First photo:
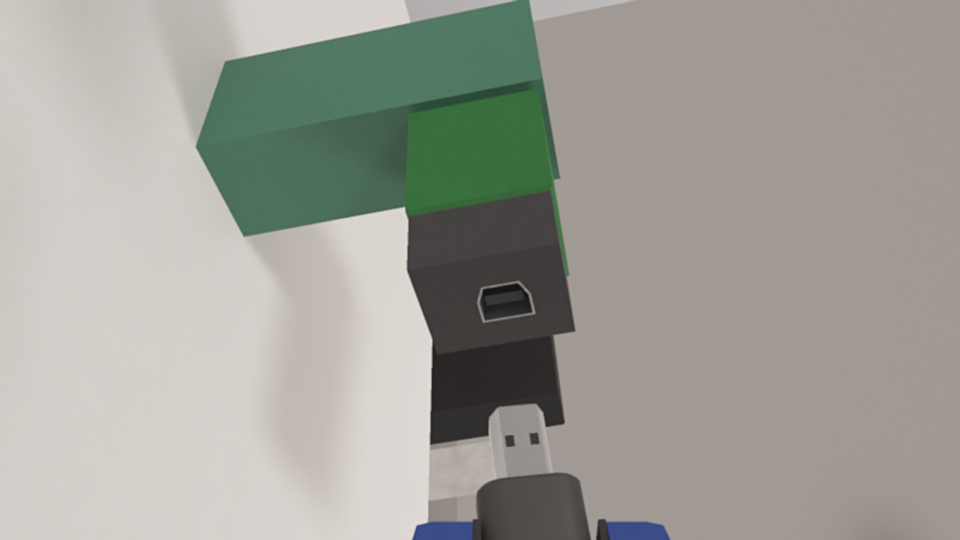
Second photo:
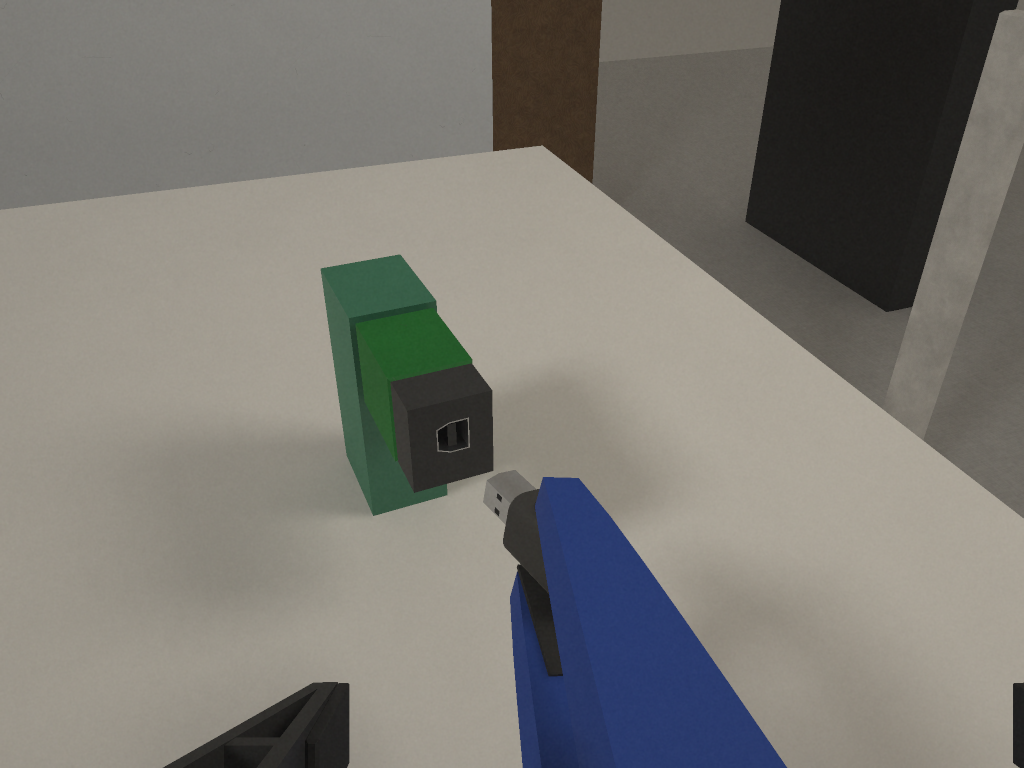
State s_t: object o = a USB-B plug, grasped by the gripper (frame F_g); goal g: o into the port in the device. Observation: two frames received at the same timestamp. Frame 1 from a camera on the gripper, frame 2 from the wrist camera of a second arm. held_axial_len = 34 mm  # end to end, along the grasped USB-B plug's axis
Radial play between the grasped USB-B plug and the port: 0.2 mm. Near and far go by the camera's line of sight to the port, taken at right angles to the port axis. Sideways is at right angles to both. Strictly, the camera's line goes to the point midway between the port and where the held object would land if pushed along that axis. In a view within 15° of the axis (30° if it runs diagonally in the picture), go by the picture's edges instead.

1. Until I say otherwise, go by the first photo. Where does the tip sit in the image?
(515, 416)
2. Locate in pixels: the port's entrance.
(504, 301)
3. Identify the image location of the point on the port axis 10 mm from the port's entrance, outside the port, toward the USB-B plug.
(508, 347)
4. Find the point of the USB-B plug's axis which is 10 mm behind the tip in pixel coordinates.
(525, 478)
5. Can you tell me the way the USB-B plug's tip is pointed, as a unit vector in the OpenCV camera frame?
[-0.11, -0.79, 0.60]
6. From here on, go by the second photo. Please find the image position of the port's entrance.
(453, 436)
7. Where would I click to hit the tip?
(498, 487)
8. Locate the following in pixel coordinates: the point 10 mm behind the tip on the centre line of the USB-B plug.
(523, 512)
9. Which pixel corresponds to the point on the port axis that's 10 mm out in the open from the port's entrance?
(468, 460)
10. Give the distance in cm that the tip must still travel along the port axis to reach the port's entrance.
2.1 cm
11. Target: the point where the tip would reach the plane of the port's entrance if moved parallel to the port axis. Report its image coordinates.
(463, 434)
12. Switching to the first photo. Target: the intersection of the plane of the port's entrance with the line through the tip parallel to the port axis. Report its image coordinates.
(506, 312)
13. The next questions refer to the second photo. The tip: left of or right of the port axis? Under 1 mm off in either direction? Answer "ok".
Right
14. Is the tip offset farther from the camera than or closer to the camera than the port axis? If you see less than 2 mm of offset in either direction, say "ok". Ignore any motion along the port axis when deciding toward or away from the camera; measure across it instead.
ok
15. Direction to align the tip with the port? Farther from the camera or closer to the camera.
Closer
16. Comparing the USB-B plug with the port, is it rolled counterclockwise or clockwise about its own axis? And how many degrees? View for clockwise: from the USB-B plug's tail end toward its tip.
11.6 degrees clockwise
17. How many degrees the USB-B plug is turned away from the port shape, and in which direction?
11.6° clockwise
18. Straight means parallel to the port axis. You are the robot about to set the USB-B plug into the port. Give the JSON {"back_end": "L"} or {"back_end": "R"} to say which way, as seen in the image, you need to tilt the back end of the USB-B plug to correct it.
{"back_end": "L"}
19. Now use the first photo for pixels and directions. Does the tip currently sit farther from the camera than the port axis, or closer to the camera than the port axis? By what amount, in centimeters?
0.3 cm farther
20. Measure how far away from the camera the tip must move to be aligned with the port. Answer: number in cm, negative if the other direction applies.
-0.3
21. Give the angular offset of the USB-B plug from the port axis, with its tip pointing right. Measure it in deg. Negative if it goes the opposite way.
-3.3
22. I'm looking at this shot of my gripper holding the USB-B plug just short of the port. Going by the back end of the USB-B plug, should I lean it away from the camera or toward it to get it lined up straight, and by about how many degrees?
Toward the camera, 9.2°
